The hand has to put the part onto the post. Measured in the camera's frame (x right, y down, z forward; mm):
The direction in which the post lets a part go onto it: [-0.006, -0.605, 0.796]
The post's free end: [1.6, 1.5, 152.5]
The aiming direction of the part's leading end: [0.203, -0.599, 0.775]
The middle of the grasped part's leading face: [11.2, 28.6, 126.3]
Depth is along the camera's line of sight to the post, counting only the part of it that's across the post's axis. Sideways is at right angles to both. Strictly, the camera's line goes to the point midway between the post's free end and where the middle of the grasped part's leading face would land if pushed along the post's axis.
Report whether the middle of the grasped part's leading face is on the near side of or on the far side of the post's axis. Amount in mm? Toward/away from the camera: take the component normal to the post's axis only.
far side, 6 mm
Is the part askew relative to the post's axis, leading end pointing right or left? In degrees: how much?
right, 12.1°
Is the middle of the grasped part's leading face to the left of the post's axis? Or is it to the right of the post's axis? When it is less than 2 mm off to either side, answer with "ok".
right
